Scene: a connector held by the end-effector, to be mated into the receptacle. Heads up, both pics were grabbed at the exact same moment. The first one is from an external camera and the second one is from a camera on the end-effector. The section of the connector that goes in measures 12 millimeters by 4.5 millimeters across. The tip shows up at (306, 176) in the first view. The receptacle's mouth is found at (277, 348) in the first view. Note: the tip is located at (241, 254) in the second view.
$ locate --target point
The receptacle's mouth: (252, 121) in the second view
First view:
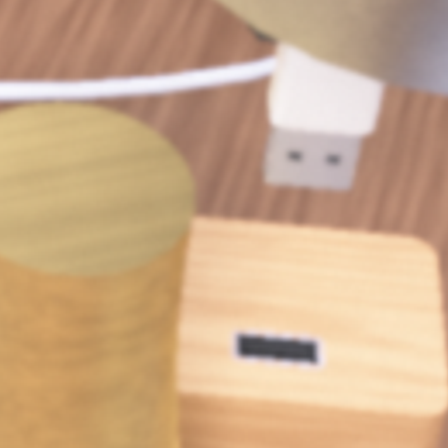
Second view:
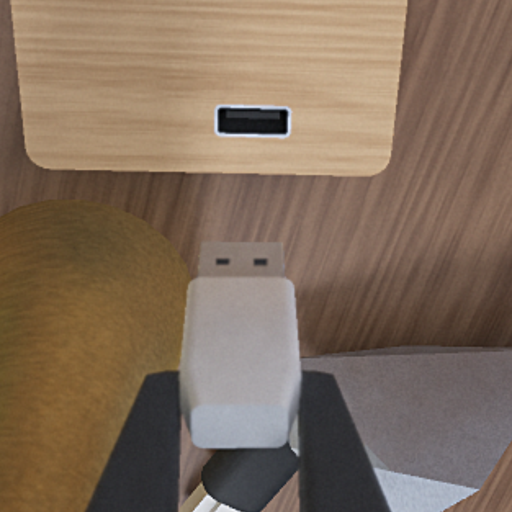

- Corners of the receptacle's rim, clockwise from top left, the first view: (235, 332), (318, 340), (319, 365), (235, 357)
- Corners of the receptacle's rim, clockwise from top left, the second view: (217, 107), (288, 109), (287, 135), (217, 133)
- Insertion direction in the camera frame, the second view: [-0.05, -0.49, 0.87]
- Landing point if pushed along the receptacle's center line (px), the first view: (266, 365)

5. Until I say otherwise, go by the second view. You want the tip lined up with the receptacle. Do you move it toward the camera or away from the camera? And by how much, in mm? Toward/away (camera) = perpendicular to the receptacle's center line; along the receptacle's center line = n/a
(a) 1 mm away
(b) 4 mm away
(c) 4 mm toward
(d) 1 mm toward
c
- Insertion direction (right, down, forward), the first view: [-0.07, 0.74, 0.67]
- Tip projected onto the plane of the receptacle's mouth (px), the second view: (242, 139)
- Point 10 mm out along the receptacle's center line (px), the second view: (253, 145)
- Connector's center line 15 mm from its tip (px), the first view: (324, 96)
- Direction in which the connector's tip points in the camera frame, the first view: [-0.07, 0.74, 0.67]

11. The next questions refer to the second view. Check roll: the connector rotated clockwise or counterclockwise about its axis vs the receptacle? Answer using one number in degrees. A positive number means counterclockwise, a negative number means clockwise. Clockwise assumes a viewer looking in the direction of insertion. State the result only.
1
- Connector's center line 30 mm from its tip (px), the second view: (240, 387)
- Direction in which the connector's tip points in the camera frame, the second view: [-0.06, -0.48, 0.87]
